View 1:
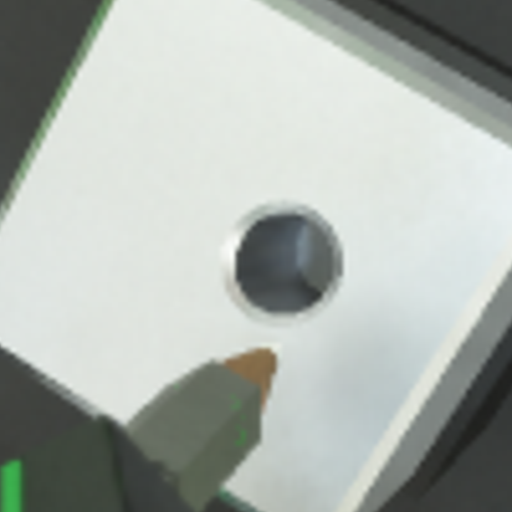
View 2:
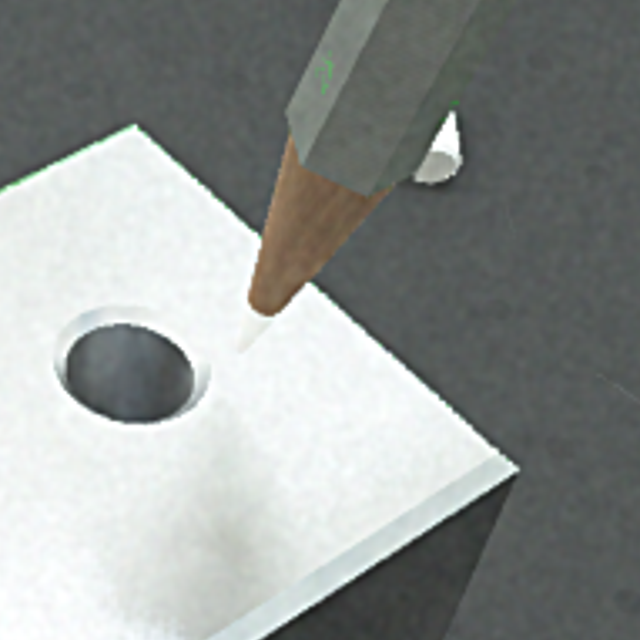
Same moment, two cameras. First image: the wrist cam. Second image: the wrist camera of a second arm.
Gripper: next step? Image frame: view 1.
Swing the held object's rear end 9° toward the top of the picture, pivoting on its leading end. Move the held object 1.1 mm to the left and 7.8 mm toward the top of the picture. Then guide it straight in.

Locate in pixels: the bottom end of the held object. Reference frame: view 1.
x=277, y=347

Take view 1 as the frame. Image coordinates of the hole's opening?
x=281, y=264

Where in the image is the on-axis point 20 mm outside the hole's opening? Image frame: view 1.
x=231, y=276

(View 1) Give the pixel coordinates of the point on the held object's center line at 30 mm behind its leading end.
x=193, y=434

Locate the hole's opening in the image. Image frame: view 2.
x=131, y=363

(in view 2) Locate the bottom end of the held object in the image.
x=240, y=348

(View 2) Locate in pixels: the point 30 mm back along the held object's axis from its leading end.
x=388, y=73

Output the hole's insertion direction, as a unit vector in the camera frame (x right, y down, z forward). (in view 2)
[-0.09, 0.64, 0.76]

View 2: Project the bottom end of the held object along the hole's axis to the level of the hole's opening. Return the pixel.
x=229, y=389

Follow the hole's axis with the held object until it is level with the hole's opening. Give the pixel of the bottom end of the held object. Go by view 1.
x=288, y=342

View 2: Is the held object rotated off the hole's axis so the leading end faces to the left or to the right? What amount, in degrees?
Left, 9°
